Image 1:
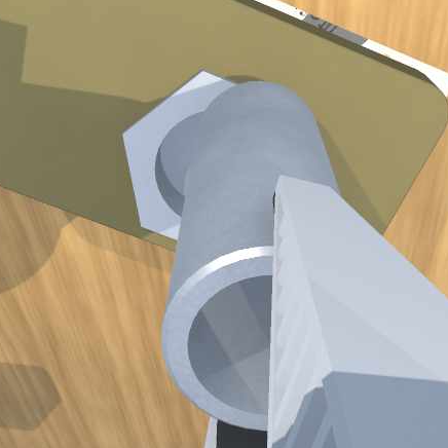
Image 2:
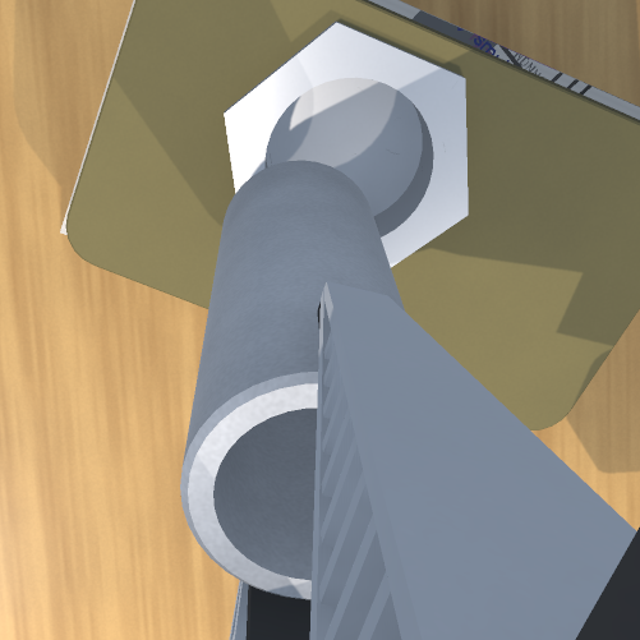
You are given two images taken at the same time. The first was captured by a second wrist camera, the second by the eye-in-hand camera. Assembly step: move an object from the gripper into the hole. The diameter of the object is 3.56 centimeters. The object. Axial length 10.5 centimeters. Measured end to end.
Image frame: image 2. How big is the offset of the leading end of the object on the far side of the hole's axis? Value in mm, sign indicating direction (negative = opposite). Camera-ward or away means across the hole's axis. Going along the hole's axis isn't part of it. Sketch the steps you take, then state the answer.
Image 2: leading end at (298, 236), hole at (348, 165)
Image 1: leading end at (257, 142), hole at (217, 171)
Let g be the gap along the axis, d the offset away from image 2's camera, and s the offset to the right in image 2
s ≈ -14.5 mm
In image 2 it looks 11.7 mm out along the axis: 0.25 g + 0.96 d + 0.13 s = 11.7
In image 1 it looks -9.4 mm out along the axis: 0.35 g - 0.9 d + 0.26 s = -9.4
Solving: g = 12.2 mm, d = 11.0 mm
So: +11.0

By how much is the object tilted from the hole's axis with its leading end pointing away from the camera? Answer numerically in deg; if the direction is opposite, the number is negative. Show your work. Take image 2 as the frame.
If it were straight, the object would be seen about 18° from end-on
It's seen about 18° from end-on
Its back end leans 18 - 18 = 0°
So: 0
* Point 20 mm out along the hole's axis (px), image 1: (215, 196)
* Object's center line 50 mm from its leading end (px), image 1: (261, 210)
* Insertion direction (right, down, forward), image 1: [0.06, -0.46, 0.88]
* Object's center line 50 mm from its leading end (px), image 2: (304, 323)
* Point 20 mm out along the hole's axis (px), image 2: (355, 187)
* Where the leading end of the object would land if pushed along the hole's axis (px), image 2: (296, 221)
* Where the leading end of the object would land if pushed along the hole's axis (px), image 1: (256, 129)
